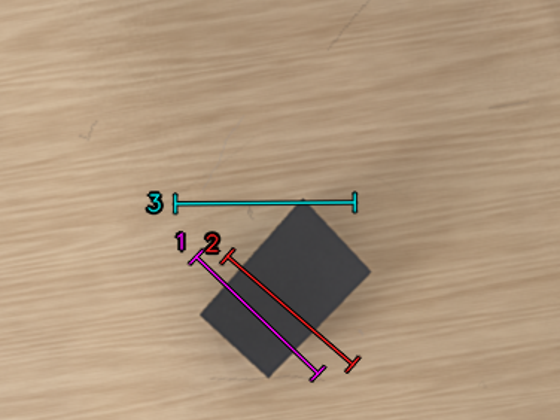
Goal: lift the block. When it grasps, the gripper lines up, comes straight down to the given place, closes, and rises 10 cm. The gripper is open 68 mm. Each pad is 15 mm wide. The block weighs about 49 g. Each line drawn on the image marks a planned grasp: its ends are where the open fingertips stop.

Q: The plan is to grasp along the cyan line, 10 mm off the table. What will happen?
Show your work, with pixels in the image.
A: Open fingertips: (175, 203) and (354, 202)
Way in: clear.
The fingers overlap it by 19 mm from their tips.
They meet a corner or a slope.
That's too steep for friction to hold.
Answer: It slips out as the fingers close.
